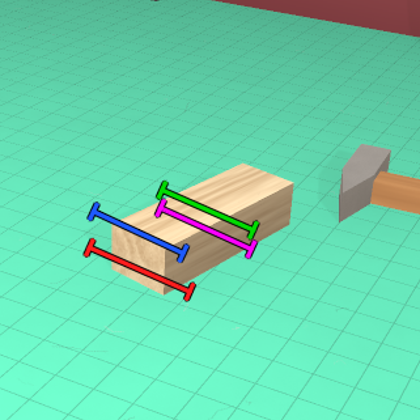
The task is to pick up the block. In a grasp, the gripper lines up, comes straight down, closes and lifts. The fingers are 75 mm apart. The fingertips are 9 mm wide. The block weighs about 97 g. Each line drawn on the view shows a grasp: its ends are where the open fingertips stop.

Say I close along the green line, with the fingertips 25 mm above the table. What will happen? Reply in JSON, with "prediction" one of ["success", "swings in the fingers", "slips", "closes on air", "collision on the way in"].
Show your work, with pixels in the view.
Open fingertips: (162, 190) and (253, 230)
Way in: clear.
The fingers overlap it by 6 mm from their tips.
Width at the pads: 41 mm
Once gripped, the pads press on it head-on.
Weight: about 97 g
Center of mass: (206, 224), 1 mm horizontally from the middle of where it's gripped
The pads can hold that.
Answer: {"prediction": "success"}
